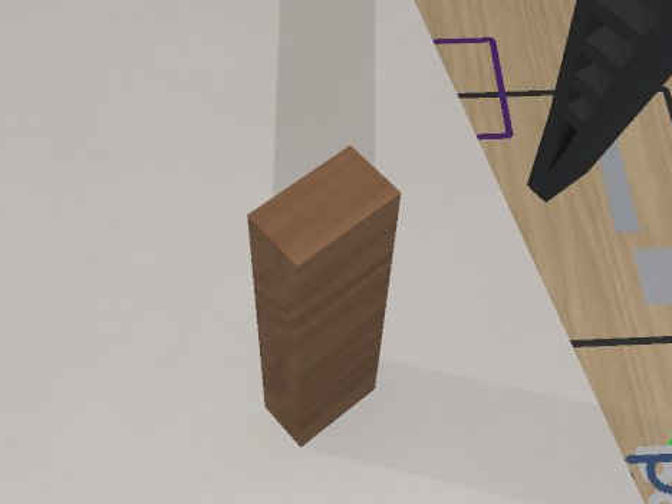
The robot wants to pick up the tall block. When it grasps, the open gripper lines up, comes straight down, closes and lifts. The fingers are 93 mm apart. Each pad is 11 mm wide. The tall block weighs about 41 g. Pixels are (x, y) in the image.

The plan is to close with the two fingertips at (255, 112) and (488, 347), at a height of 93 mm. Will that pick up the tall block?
Yes
